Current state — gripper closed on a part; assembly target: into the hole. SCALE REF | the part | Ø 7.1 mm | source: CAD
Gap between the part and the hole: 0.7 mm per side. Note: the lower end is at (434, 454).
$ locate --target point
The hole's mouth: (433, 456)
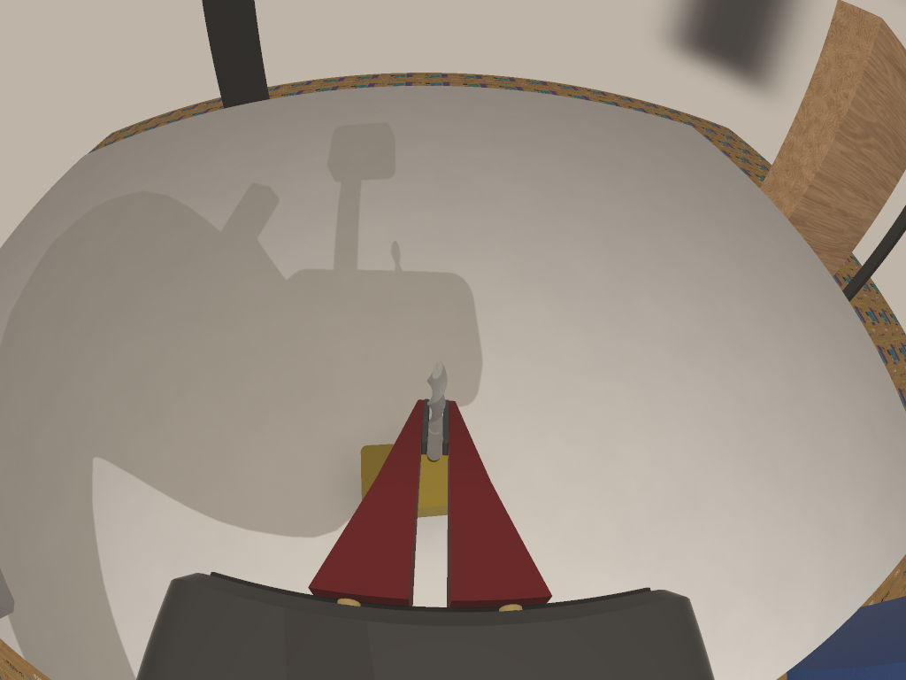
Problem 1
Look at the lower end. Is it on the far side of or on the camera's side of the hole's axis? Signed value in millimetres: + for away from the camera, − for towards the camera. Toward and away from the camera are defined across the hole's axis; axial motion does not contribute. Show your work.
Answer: Lower end at (434, 454), hole at (433, 456)
Gap along the axis ≈ 37.0 mm
Pushed straight in, it lands at (433, 473)
Its miss has a component of 17.2 px towards the camera
Scale that way ≈ 1.5 px/mm
Offset = 17.2 / 1.5 = 11.5 mm
So: -11.5

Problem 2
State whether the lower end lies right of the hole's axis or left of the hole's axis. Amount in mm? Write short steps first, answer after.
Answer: Lower end at (434, 454), hole at (433, 456)
Gap along the axis ≈ 37.0 mm
Pushed straight in, it lands at (433, 473)
Its miss has a component of 0.7 px right
Scale that way ≈ 1.59 px/mm
Offset = 0.7 / 1.59 = 0.4 mm
So: 0.4 mm right
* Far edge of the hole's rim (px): (433, 449)
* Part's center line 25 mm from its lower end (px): (435, 437)
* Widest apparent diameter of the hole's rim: 13 px
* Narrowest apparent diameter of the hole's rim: 12 px
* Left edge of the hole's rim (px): (426, 455)
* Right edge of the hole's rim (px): (440, 456)
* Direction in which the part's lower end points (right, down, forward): [-0.05, 0.58, 0.81]
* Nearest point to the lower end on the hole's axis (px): (434, 434)
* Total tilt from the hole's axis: 0°
